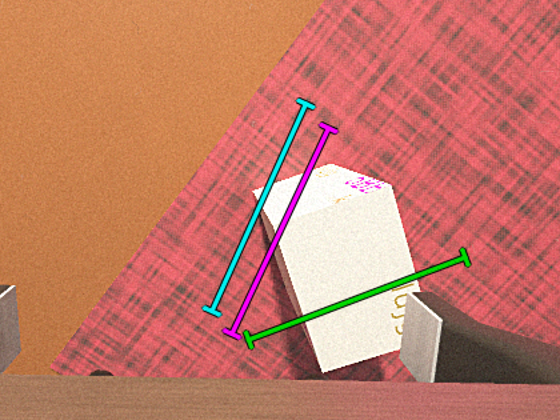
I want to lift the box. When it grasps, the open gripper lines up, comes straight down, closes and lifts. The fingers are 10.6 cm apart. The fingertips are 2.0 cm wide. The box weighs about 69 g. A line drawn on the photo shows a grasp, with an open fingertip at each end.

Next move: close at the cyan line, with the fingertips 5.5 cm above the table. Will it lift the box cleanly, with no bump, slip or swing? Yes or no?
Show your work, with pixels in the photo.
Open fingertips: (211, 311) and (305, 103)
Way in: clear.
The fingers overlap it by 2.9 cm from their tips.
They only catch its edge, so the first finger pushes it aside.
Answer: No
